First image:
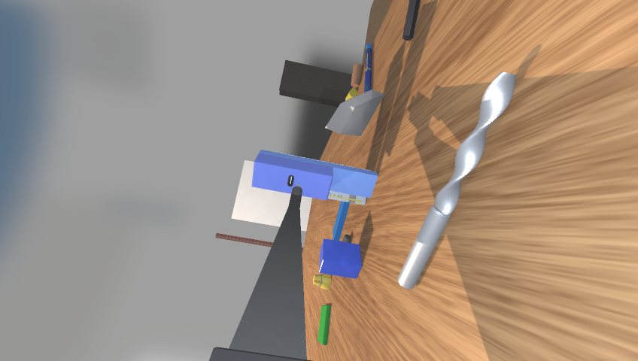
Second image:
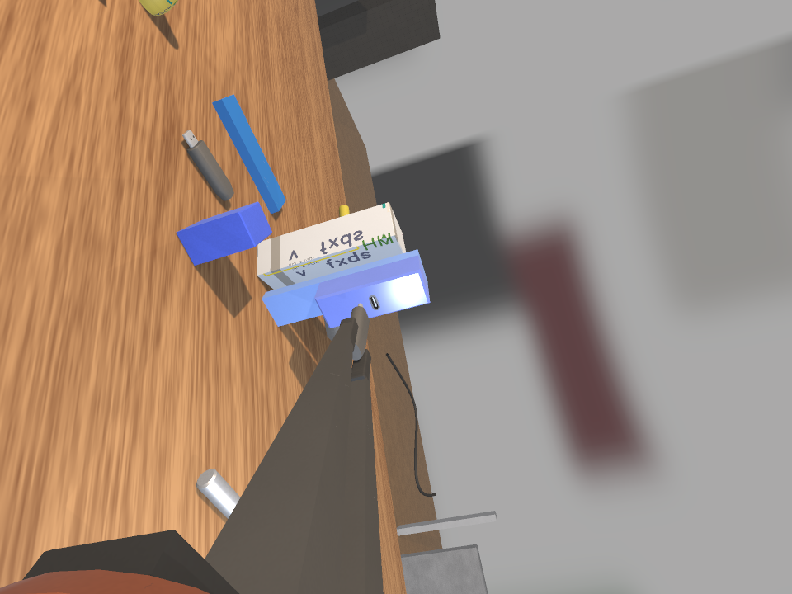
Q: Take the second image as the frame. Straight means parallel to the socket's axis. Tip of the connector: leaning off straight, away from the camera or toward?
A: Away

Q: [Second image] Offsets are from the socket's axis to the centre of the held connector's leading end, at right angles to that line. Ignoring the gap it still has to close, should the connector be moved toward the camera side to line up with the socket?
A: Yes

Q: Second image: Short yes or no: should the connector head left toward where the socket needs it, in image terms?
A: No

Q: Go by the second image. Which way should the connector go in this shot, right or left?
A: It should go right.
